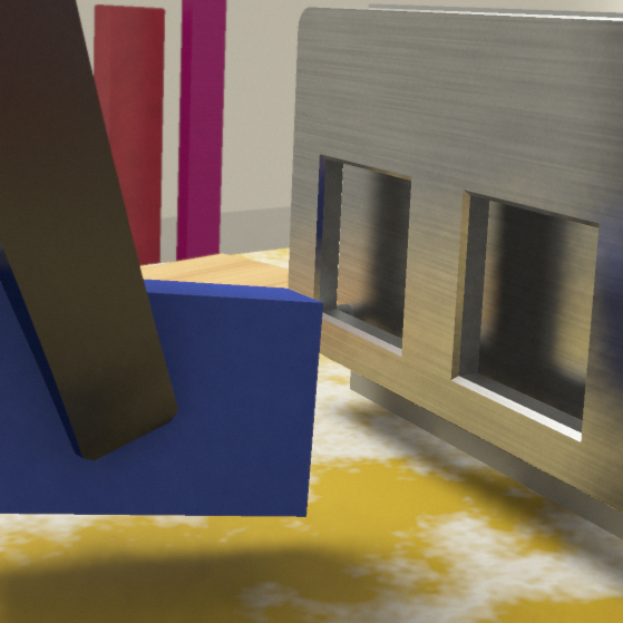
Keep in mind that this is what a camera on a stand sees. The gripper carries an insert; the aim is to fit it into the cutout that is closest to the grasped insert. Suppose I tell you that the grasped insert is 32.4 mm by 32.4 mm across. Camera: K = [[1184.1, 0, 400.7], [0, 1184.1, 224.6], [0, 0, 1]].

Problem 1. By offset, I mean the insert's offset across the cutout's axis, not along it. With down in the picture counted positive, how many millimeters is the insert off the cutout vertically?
9.3 mm
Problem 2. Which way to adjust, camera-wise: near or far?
Near.
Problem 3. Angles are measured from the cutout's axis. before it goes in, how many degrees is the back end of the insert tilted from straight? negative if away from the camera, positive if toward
-17°
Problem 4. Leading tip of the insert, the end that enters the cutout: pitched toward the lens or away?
Toward the lens
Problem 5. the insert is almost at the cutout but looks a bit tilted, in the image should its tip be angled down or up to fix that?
its tip should be angled up.
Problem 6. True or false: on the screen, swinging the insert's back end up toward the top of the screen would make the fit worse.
True
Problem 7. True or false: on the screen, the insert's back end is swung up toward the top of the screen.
True
